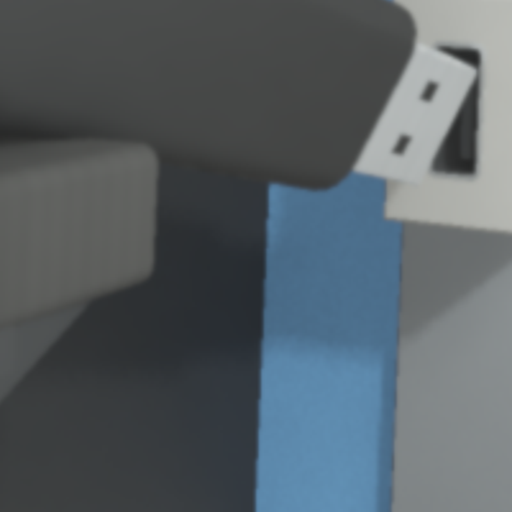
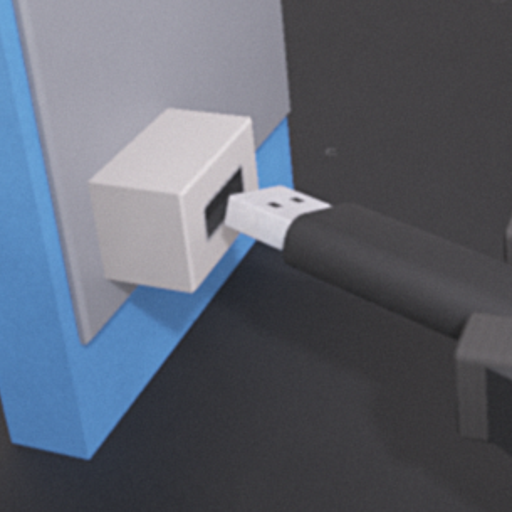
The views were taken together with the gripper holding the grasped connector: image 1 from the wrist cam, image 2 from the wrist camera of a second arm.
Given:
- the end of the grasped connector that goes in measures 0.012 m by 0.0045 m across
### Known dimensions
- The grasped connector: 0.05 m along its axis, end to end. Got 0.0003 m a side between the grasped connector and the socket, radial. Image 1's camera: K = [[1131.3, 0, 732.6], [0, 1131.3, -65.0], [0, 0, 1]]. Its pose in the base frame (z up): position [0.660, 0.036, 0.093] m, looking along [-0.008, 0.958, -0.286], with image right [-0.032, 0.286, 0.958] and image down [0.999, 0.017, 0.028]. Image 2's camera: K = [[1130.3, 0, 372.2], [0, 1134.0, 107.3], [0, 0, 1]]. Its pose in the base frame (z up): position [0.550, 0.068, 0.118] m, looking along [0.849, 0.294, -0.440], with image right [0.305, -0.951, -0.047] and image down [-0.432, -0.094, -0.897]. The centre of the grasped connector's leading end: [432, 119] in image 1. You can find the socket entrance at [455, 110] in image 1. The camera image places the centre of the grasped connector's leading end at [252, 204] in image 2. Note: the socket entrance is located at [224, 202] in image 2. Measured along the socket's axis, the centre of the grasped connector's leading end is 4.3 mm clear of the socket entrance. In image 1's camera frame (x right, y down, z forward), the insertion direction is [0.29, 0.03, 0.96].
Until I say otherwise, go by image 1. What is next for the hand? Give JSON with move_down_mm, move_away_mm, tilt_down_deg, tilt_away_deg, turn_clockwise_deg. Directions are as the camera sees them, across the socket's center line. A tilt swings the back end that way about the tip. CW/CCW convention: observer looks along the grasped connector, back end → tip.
{"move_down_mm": -0.3, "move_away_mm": -0.1, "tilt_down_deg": 17, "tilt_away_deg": 1, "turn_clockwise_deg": -19}

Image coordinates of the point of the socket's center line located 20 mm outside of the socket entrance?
[330, 139]

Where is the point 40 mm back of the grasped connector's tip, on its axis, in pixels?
[87, 10]

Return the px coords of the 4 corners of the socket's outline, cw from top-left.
[435, 45], [481, 48], [476, 176], [430, 171]

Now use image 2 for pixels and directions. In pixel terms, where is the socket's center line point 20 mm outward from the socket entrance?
[354, 219]

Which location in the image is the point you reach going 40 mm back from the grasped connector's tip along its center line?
[493, 305]

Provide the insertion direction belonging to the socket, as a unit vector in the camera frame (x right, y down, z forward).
[-0.95, -0.10, 0.30]

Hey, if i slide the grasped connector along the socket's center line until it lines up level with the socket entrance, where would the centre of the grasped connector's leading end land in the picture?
[225, 200]

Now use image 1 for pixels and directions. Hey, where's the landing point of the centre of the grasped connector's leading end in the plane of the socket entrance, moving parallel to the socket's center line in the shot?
[455, 113]
